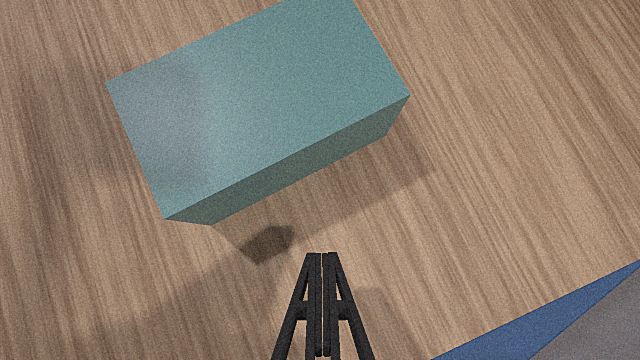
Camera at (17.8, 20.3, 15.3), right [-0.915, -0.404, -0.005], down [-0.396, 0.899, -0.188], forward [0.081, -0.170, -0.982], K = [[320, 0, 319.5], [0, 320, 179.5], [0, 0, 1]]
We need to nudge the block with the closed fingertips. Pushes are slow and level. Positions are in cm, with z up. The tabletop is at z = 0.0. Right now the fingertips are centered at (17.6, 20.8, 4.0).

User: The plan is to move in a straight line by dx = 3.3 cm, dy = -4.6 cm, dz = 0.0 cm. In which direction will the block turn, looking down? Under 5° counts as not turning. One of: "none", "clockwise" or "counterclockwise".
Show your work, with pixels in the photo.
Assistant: The push goes from (321, 257) to (291, 106).
In the photo, it goes mostly up.
The center of mass is at (267, 113). Projected to the push's height, it's at (260, 96).
The push's line passes right of the center of mass.
Pushing up, right of the center of mass, turns it counterclockwise.
Answer: counterclockwise

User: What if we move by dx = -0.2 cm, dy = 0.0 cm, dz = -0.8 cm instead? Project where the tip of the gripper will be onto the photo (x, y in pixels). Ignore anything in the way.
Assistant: (327, 259)
